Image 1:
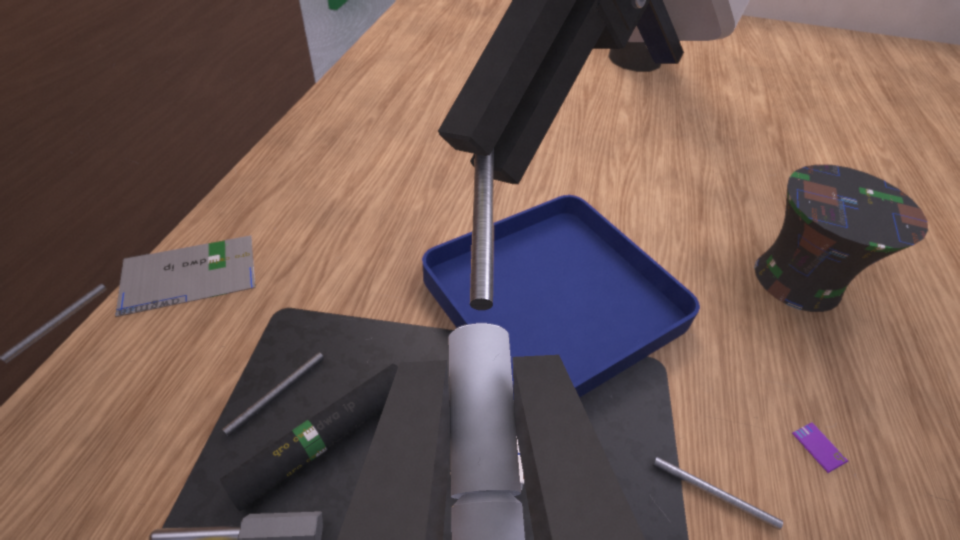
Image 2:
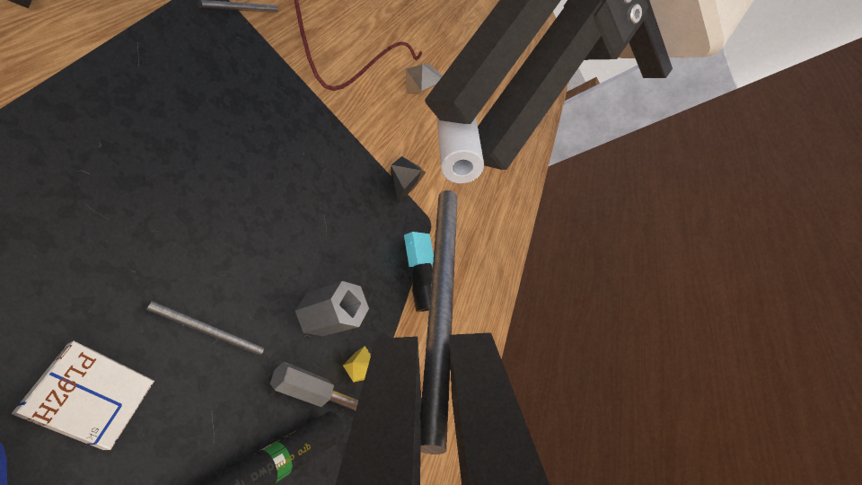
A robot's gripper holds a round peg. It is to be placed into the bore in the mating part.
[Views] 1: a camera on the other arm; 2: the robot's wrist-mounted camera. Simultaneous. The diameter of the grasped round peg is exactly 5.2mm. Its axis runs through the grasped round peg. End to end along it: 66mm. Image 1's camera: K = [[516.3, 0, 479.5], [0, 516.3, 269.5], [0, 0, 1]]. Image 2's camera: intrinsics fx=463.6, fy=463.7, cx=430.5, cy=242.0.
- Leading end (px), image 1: [481, 304]
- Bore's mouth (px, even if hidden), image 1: [478, 335]
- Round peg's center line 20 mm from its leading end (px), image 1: [482, 234]
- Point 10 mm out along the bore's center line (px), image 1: [476, 292]
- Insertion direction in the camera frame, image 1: [0.05, 0.86, -0.51]
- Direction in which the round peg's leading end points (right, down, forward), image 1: [-0.02, 0.82, -0.58]
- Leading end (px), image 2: [448, 197]
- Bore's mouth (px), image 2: [462, 168]
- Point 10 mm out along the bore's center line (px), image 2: [465, 192]
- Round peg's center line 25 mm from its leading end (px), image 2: [443, 269]
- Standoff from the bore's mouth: 10 mm
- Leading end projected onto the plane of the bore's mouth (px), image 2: [445, 174]
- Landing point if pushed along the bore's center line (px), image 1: [483, 344]

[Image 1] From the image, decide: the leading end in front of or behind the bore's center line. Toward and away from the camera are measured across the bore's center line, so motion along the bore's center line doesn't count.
Behind

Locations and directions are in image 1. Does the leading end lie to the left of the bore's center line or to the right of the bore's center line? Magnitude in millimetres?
Right, 1 mm

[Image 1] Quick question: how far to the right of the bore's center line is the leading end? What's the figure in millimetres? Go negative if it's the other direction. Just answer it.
1

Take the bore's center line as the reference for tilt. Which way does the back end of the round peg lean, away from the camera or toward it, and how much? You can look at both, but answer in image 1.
Away from the camera, 5 degrees.

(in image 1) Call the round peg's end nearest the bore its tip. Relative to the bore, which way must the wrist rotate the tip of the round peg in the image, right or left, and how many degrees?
Right, 4 degrees

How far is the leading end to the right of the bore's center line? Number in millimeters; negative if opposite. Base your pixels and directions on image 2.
-5

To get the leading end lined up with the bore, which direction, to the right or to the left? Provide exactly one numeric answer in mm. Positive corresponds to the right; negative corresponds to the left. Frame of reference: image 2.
5

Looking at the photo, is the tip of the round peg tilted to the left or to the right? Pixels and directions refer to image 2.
To the right.
